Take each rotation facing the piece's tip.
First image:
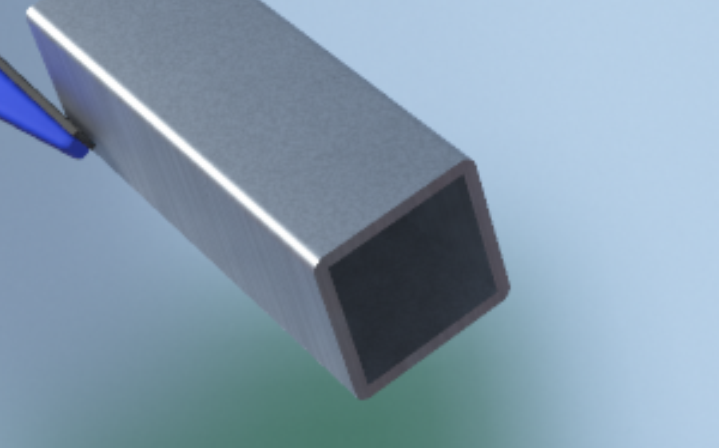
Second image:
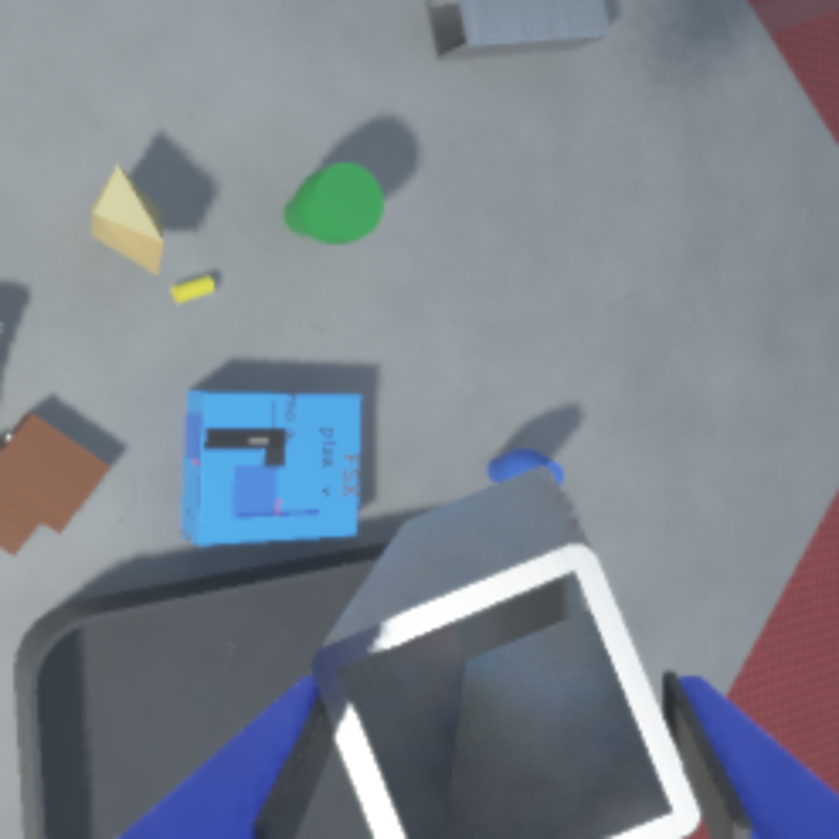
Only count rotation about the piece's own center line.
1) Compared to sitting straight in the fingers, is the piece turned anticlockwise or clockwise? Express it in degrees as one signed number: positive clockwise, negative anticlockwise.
+22
